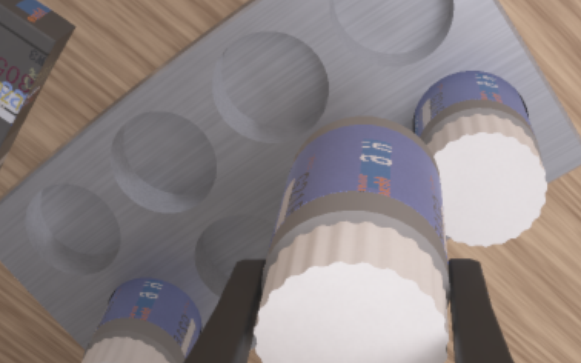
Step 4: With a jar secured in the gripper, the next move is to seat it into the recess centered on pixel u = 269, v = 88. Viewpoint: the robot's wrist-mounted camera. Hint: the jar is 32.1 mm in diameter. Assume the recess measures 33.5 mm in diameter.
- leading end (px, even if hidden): (365, 182)
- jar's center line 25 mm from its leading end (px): (359, 242)
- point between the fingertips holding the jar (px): (357, 266)
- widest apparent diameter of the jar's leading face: 131 px
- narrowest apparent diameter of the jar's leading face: 116 px
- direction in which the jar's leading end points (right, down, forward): [0.00, -0.55, 0.83]
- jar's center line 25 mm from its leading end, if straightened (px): (359, 239)
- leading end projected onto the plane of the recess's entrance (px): (374, 91)
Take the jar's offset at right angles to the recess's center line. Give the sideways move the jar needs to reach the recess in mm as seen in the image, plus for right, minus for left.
-28 mm
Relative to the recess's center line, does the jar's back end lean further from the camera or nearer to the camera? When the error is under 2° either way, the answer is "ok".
ok
